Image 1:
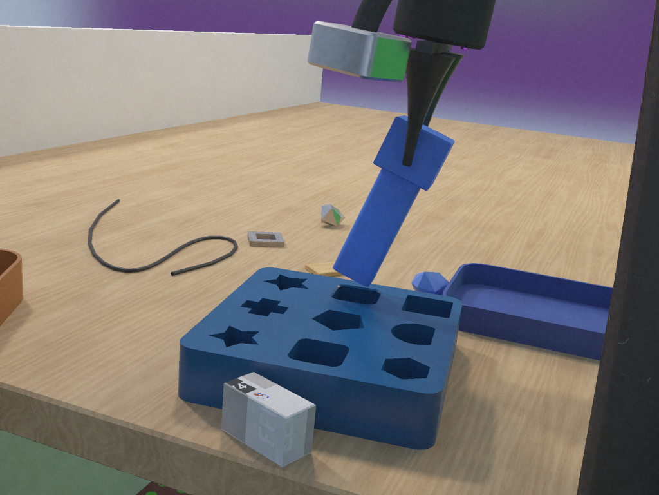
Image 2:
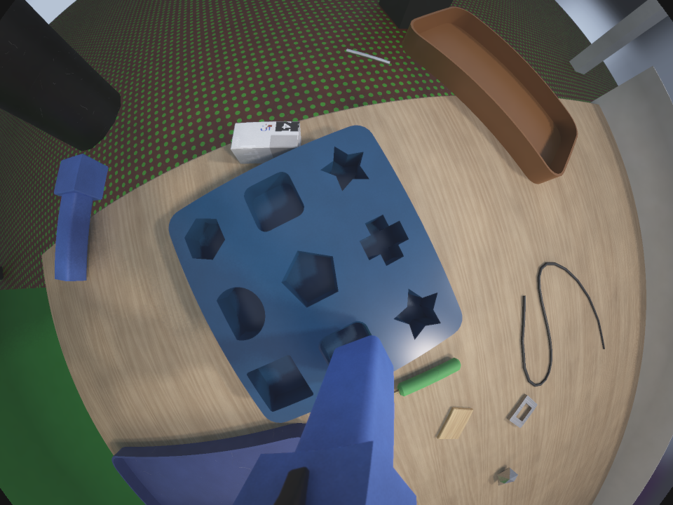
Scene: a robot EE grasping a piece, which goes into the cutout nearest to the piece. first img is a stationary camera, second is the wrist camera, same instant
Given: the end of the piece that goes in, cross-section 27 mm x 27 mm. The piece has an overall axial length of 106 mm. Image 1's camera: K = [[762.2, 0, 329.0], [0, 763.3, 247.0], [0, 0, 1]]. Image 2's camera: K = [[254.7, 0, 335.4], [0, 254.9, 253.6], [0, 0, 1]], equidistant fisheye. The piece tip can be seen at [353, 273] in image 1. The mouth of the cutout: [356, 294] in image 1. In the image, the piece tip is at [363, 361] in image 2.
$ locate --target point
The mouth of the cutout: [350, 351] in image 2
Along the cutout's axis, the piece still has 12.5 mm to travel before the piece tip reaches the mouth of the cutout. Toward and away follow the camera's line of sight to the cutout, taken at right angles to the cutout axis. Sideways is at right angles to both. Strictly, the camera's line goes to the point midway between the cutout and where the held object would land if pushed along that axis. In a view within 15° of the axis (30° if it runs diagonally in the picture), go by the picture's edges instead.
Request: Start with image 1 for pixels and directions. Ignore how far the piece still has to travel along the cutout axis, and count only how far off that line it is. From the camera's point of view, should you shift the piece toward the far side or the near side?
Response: The near side
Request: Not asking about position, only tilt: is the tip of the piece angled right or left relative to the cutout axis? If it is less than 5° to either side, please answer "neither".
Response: Left
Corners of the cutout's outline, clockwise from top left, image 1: [340, 283], [381, 290], [373, 305], [330, 297]
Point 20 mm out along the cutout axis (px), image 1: [359, 265]
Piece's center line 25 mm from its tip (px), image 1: [369, 241]
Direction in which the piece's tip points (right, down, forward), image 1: [-0.43, 0.87, 0.26]
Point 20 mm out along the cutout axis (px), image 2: [356, 364]
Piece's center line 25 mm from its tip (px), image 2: [358, 390]
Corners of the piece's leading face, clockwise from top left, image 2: [330, 349], [376, 332], [396, 371], [352, 385]
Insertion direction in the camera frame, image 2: [-0.08, 0.05, 1.00]
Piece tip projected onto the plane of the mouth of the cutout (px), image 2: [359, 353]
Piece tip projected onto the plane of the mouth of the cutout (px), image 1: [351, 291]
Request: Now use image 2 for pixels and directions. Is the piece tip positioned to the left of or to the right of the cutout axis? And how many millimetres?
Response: 4 mm right
